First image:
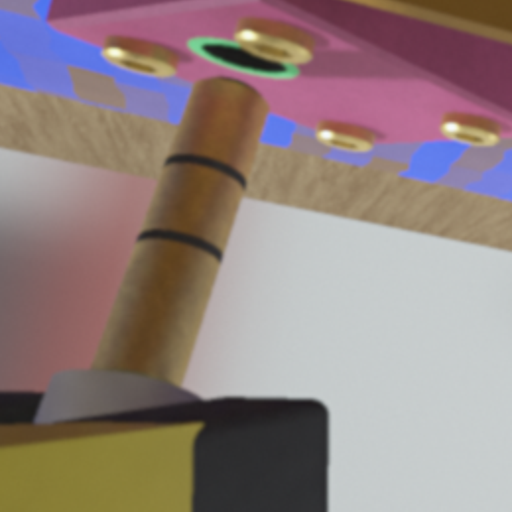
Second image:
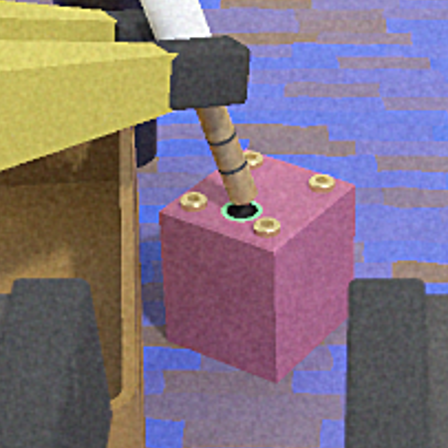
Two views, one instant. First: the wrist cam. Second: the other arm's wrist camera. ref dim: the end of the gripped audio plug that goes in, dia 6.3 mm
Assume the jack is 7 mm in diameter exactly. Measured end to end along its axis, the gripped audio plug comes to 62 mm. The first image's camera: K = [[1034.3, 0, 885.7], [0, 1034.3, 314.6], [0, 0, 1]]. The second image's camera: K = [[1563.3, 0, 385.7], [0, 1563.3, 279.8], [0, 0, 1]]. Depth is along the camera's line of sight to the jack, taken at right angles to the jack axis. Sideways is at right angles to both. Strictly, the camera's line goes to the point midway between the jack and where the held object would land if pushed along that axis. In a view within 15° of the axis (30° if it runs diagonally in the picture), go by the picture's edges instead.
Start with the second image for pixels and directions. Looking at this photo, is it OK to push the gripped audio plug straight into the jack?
No. Tilt the gripped audio plug's back end 16 deg right and 3 deg away from the camera, pivoting on its leading end. Shift the gripped audio plug 0.8 mm left. Then slide it straight in.
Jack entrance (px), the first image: (244, 58)
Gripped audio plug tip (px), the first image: (234, 90)
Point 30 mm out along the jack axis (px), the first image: (175, 376)
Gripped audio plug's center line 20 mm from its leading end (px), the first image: (169, 282)
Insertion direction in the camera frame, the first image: [0.11, -0.98, 0.15]
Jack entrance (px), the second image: (241, 210)
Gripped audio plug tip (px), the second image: (245, 199)
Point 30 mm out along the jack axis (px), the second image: (237, 87)
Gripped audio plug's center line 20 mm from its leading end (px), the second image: (216, 123)
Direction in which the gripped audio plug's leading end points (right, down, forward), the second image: [0.24, 0.76, 0.61]
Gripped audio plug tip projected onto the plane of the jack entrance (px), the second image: (245, 211)
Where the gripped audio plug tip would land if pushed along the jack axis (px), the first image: (241, 59)
